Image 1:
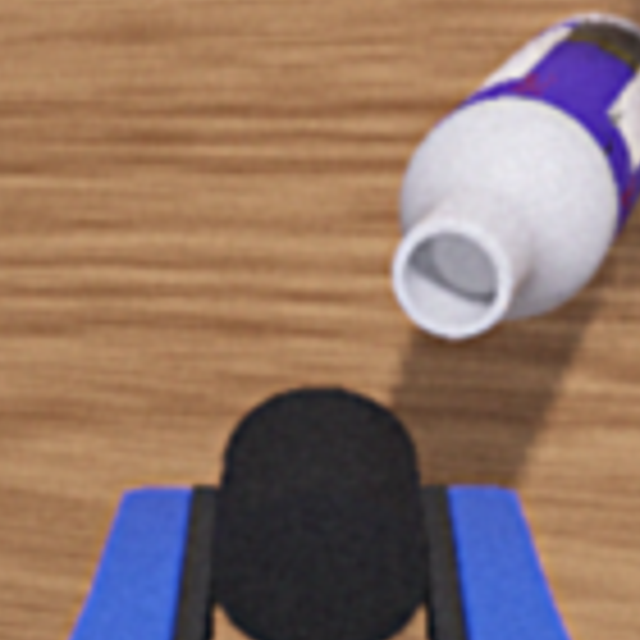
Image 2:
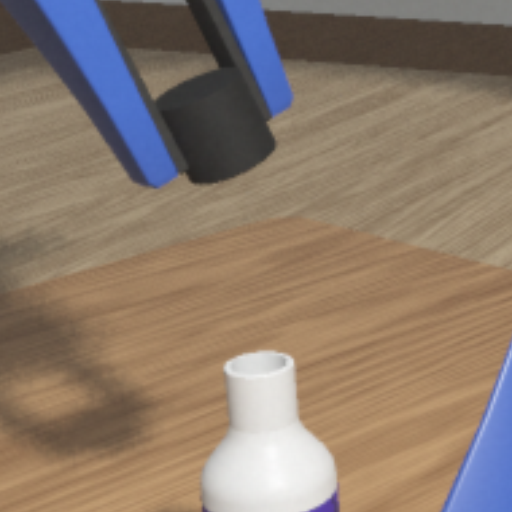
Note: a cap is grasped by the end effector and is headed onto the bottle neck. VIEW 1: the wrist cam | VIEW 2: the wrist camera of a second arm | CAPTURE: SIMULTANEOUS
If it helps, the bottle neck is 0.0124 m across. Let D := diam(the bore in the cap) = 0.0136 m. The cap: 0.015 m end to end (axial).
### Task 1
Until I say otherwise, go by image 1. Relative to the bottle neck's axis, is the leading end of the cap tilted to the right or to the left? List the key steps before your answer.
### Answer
Leading end at (319, 468)
10 mm back along its center line: (319, 541)
If it were straight, that would be at (276, 524)
The difference has a component of 41.3 px to the right
At about 12.32 px/mm, that's 41.3 / 12.32 = 3.4 mm
Its tail end leans asin(3.4 / 10) = 20° that way, so its leading end points to the left
=> Left

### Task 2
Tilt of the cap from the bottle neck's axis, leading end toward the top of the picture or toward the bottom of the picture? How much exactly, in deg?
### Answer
7° up

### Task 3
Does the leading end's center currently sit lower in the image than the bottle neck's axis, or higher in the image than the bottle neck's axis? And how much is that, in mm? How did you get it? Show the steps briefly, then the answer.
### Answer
Leading end at (319, 468), bottle neck at (450, 280)
Gap along the axis ≈ 37.1 mm
Pushed straight on, it lands at (442, 312)
Its miss has a component of 32.9 px toward the bottom of the picture
Scale that way ≈ 9.31 px/mm
Offset = 32.9 / 9.31 = 3.5 mm
=> 3.5 mm lower

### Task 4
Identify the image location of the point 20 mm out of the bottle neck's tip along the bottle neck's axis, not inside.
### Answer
(391, 353)

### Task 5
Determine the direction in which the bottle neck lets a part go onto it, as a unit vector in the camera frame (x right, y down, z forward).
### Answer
[0.34, -0.47, 0.81]

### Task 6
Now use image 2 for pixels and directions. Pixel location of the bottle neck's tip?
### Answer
(259, 363)

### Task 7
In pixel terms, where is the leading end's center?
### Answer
(233, 162)

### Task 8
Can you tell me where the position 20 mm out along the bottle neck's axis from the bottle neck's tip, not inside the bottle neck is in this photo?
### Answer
(249, 259)

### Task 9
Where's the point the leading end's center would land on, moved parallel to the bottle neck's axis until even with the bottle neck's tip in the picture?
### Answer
(251, 357)

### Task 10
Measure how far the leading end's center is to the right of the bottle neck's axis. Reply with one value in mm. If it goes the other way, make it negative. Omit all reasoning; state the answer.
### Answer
-1.2

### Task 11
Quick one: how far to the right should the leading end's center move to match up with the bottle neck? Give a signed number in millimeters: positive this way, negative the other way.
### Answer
+1.2
